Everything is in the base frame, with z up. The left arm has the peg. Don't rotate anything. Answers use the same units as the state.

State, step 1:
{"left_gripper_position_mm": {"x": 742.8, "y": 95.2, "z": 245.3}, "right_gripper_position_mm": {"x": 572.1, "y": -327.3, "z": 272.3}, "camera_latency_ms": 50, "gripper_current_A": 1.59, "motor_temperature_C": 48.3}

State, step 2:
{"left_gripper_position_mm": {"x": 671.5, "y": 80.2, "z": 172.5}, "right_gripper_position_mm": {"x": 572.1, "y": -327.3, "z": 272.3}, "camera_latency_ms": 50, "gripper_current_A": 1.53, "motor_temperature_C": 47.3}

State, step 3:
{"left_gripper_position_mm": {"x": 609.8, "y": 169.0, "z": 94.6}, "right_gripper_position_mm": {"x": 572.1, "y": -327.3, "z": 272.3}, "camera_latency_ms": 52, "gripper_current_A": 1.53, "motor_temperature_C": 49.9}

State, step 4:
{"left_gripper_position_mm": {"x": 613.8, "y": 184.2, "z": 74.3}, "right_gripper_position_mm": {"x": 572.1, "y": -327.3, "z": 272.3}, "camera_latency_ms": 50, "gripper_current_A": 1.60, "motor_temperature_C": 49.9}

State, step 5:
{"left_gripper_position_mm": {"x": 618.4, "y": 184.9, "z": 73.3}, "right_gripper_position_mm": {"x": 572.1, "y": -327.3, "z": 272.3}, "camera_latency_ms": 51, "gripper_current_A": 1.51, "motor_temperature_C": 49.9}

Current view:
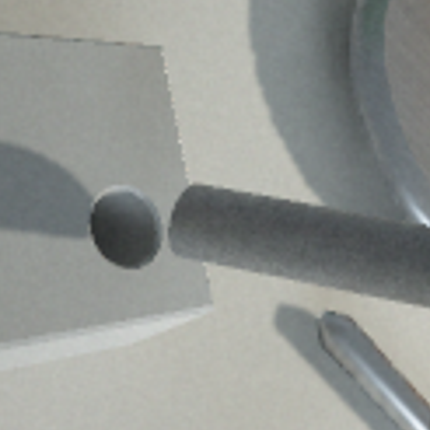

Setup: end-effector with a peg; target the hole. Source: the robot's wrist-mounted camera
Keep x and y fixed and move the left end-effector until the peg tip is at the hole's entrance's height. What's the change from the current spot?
{"x": 0.0, "y": 0.0, "z": -9.8}
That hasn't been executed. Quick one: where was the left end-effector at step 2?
{"x": 671.5, "y": 80.2, "z": 172.5}
